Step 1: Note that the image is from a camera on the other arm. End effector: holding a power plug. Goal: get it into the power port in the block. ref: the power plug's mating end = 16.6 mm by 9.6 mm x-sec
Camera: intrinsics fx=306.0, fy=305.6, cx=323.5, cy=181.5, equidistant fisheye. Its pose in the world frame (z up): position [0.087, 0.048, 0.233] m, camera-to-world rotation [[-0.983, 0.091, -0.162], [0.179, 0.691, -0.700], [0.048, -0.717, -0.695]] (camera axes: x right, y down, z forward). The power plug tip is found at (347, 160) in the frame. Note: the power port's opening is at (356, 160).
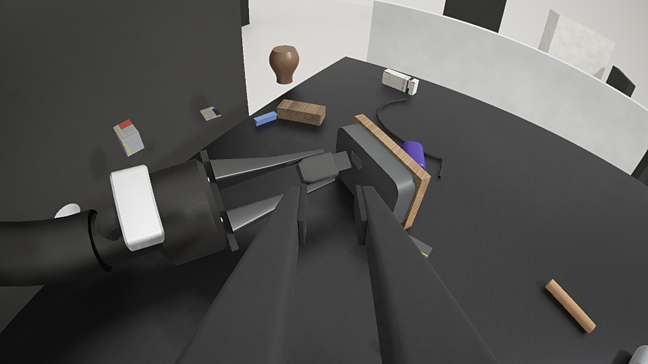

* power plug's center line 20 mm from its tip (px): (328, 165)
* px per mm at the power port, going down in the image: 1.0
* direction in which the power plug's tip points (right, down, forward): [0.88, -0.26, 0.40]
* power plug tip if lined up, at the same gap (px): (346, 164)
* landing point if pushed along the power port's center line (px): (357, 157)

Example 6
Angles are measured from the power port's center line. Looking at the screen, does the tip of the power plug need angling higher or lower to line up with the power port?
Higher

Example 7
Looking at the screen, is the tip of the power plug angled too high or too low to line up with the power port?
Too low

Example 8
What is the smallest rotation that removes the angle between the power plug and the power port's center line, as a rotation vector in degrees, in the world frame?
[-1, 3, 1]

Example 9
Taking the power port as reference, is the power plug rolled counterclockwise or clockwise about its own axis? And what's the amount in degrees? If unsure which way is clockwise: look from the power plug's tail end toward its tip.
33° clockwise

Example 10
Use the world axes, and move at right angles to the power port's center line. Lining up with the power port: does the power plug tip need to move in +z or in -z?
-z

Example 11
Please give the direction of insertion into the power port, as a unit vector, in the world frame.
[-0.95, -0.30, 0.00]

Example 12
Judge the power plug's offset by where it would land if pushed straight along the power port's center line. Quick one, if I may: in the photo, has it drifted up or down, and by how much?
Up, 2.8 mm

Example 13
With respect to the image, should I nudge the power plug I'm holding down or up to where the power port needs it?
down

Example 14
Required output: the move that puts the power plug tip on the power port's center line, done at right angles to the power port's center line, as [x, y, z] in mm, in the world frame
[0.0, 0.1, -3.9]
